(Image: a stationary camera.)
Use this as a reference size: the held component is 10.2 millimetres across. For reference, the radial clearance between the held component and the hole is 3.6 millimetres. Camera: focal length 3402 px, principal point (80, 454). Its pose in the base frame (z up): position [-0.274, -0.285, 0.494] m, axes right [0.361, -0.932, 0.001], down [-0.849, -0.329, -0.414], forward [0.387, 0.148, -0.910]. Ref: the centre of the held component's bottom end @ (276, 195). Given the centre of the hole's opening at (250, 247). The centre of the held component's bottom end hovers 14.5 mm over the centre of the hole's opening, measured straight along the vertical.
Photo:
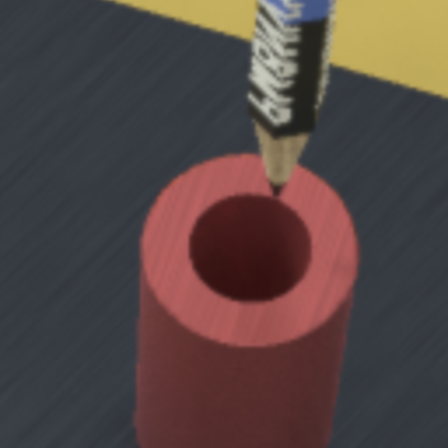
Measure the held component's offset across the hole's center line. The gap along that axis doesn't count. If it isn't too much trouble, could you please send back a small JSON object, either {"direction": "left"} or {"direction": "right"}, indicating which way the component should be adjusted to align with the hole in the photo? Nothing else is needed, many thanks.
{"direction": "left"}

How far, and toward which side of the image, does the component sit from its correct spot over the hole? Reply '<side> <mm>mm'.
right 2.8mm

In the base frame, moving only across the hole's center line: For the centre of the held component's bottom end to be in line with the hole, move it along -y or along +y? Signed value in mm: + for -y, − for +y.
-2.5

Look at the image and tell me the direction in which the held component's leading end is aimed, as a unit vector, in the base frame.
[0.00, 0.00, -1.00]

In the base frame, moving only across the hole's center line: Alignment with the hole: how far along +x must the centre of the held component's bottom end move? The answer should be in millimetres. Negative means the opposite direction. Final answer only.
-1.4

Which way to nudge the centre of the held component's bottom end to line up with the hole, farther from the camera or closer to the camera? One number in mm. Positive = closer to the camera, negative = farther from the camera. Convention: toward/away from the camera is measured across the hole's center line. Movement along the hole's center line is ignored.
+0.7

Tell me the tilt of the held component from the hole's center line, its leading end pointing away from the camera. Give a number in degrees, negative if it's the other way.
0

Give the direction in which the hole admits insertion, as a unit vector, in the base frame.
[0.00, 0.00, -1.00]

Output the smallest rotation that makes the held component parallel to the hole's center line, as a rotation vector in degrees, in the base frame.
[0, 0, 0]

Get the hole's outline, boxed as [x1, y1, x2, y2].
[188, 193, 312, 303]

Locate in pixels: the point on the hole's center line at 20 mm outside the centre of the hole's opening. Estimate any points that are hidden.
(257, 177)

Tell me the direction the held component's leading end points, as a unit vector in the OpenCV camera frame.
[0.00, 0.41, 0.91]

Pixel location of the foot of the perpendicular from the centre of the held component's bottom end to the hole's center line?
(255, 197)

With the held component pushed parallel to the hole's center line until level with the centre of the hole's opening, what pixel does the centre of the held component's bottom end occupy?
(270, 245)
